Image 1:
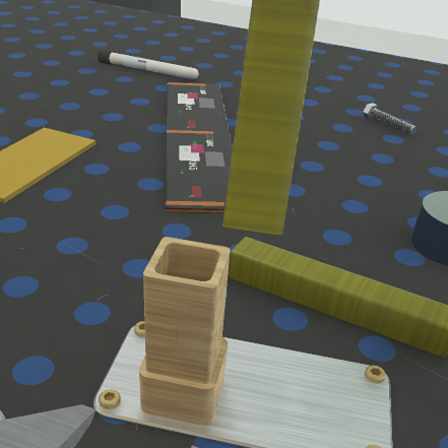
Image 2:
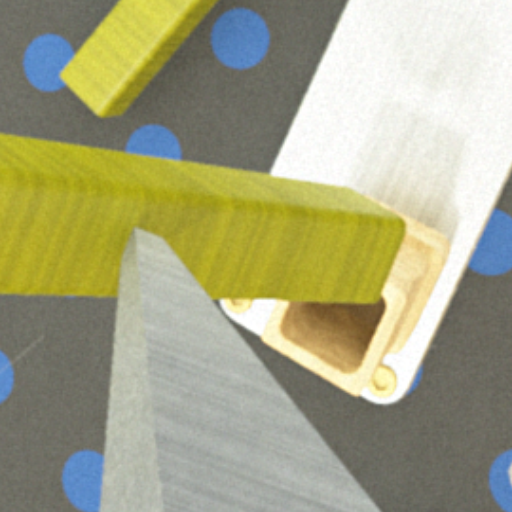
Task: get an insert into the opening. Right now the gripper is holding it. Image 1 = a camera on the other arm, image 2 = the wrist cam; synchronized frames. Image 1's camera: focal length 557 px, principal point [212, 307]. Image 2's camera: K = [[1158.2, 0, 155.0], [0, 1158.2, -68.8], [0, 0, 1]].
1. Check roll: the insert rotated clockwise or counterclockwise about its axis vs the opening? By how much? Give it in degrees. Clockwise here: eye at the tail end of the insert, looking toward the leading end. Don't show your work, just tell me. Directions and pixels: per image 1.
Counterclockwise, 3 degrees
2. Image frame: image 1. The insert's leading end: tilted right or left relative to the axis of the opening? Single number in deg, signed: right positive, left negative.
-3
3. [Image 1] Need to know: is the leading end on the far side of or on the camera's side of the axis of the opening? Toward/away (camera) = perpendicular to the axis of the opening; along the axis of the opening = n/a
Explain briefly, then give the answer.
Image 1: leading end at [253, 227], opening at [188, 260]
Image 2: leading end at [357, 243], opening at [332, 316]
Let g be the gap along the axis, d the offset away from image 1's camera, and s the offset to the right in image 1
s ≈ 16.0 mm
In image 1 it looks 8.8 mm out along the axis: 0.82 g + 0.57 d - 0.04 s = 8.8
In image 2 it looks -4.8 mm across the axis (right is positive): -0.89 d - 0.45 s = -4.8
Solving: g = 13.4 mm, d = -2.7 mm
=> Camera's side
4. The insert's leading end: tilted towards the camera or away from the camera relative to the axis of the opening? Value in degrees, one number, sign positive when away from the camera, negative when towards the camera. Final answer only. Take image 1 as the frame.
-24
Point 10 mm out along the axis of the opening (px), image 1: [189, 228]
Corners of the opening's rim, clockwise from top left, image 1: [168, 241], [221, 250], [209, 282], [152, 272]
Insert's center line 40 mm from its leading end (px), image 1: [279, 53]
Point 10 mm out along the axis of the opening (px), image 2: [319, 330]
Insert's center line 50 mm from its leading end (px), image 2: [142, 223]
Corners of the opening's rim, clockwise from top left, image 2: [310, 255], [391, 299], [354, 380], [274, 333]
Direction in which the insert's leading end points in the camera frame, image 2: [0.67, 0.24, 0.70]
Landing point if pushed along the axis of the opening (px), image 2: [371, 231]
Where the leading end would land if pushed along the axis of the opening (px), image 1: [248, 271]
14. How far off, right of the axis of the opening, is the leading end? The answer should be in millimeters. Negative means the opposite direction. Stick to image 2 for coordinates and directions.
7.0
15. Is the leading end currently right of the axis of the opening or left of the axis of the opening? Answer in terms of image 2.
Right
